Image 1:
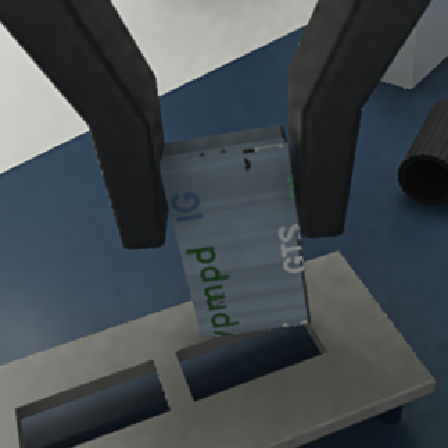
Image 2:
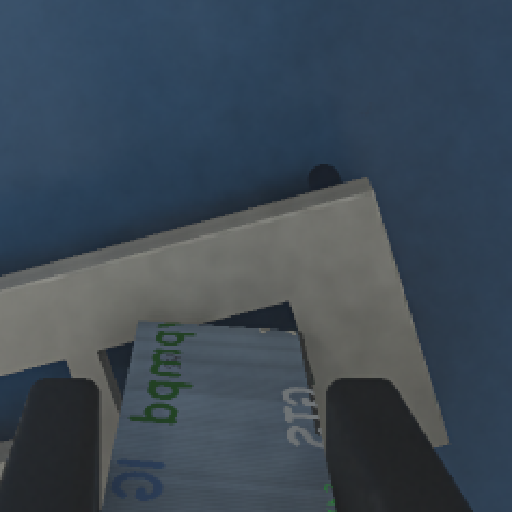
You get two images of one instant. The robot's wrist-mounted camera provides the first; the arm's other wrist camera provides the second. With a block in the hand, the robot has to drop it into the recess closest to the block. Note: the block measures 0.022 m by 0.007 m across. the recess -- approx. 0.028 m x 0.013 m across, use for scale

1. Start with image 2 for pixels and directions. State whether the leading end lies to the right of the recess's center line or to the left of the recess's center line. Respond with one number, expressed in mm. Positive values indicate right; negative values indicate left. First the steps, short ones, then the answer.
Leading end at x=219, y=349, recess at x=205, y=367
Gap along the axis ≈ 2.9 mm
Pushed straight in, it lands at x=218, y=334
Its miss has a component of 14.7 px right
Scale that way ≈ 7.2 px/mm
Offset = 14.7 / 7.2 = 2.0 mm
Answer: 2.0

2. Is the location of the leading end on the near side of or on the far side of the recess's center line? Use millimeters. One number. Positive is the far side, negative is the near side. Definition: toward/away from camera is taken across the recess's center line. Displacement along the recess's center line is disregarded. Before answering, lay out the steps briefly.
Image 2: leading end at x=219, y=349, recess at x=205, y=367
Image 1: leading end at x=255, y=322, recess at x=250, y=351
Let g be the gap along the axis, d the offset away from image 2's camera, and s the offset to the right in image 2
s ≈ 2.0 mm
In image 2 it looks -2.0 mm out along the axis: 0.63 g + 0.78 d - 0.01 s = -2.0
In image 1 it looks 5.7 mm out along the axis: 0.61 g - 0.79 d + 0.02 s = 5.7
Solving: g = 2.9 mm, d = -4.9 mm
Answer: -4.9

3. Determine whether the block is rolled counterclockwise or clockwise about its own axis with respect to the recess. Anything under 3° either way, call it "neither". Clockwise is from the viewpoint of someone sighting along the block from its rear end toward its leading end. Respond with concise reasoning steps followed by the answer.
Across its leading end, its midline runs from x=144, y=344 to x=296, y=354
Matched to the recess, that would run from x=147, y=367 to x=292, y=331
So it's rolled about 18° clockwise
Answer: Clockwise

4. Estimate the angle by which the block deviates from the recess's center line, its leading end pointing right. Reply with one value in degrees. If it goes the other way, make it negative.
3

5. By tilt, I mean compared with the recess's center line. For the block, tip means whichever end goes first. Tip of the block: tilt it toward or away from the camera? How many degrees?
Toward, 10°

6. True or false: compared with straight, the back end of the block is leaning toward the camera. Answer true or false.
true

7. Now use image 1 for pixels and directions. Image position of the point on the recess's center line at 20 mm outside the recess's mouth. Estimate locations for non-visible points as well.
x=241, y=282

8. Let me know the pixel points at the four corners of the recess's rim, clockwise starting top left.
x=174, y=351, x=300, y=307, x=327, y=352, x=194, y=402

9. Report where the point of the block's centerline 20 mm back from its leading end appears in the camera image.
x=240, y=240

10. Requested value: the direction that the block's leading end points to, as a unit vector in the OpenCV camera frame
[0.16, 0.84, 0.53]

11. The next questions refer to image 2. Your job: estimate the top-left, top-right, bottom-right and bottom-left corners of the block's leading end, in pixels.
x=144, y=323, x=296, y=334, x=296, y=375, x=144, y=364

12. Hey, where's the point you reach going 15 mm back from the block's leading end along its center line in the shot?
x=219, y=420

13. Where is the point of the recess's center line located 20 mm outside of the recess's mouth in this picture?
x=212, y=495

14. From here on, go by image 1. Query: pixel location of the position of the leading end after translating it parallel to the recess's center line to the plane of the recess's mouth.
x=256, y=331
